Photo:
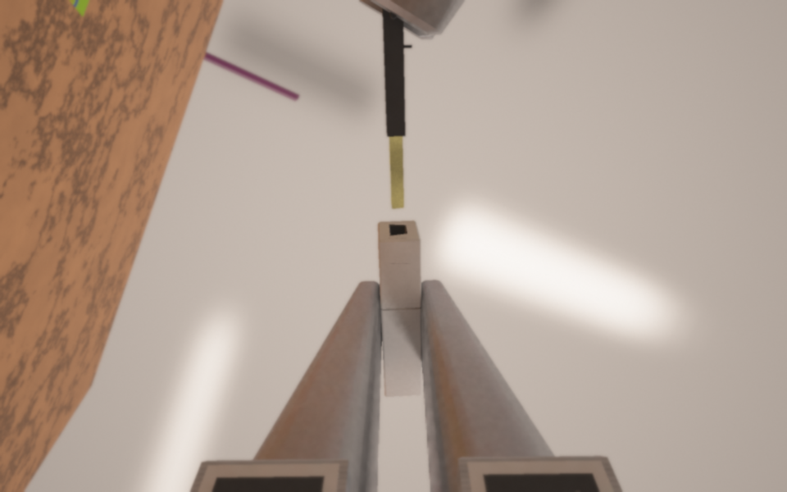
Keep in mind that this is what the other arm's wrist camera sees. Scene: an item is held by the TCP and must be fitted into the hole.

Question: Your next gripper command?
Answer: It's lined up and straight, so push it straight in.
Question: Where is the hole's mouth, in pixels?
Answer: [398, 229]
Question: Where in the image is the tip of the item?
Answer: [397, 205]
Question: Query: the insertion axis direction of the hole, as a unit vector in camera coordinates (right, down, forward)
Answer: [0.03, 0.93, 0.37]
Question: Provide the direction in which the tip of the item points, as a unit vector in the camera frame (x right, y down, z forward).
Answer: [0.03, 0.93, 0.37]
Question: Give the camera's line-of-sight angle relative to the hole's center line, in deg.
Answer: 71
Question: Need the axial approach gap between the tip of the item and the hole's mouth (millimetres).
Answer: 5
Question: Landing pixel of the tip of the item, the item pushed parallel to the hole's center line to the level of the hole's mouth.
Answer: [398, 229]
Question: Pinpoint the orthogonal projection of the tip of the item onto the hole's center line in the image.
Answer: [397, 205]
